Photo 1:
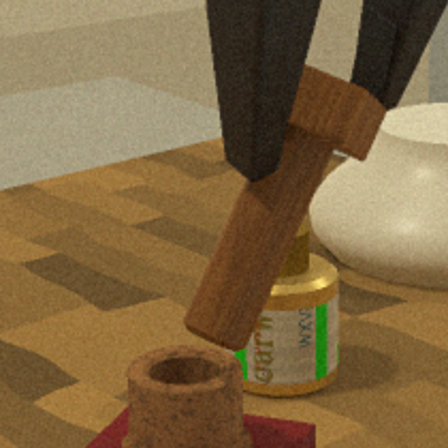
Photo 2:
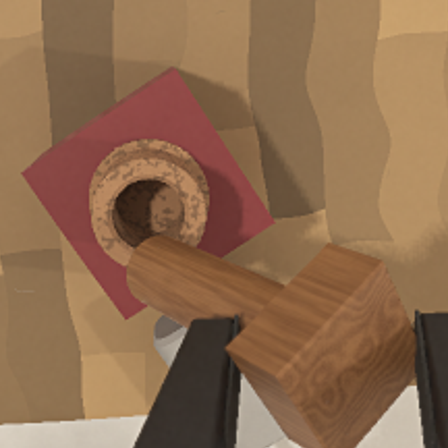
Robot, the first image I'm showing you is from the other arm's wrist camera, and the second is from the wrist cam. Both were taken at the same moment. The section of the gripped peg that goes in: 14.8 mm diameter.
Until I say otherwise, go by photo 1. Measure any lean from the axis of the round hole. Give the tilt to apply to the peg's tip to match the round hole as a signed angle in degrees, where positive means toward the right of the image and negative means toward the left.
+26°

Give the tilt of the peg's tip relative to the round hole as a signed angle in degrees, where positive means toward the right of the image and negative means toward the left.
-26°

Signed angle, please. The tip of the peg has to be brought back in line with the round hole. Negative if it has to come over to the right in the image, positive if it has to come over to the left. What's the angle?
-26°

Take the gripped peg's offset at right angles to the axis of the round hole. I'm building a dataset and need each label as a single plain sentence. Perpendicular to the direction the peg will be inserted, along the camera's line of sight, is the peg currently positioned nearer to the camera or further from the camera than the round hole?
It is positioned nearer to the camera.

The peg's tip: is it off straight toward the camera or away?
Toward, by 17°.

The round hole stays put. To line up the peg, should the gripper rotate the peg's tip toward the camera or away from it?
Rotate the tip 17° away from the camera.

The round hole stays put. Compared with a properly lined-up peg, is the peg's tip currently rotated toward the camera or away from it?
The tip is rotated 17° toward the camera.

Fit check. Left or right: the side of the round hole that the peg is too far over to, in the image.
Right

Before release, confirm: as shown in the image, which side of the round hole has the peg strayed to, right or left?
Right

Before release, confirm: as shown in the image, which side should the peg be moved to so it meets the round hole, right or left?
Left
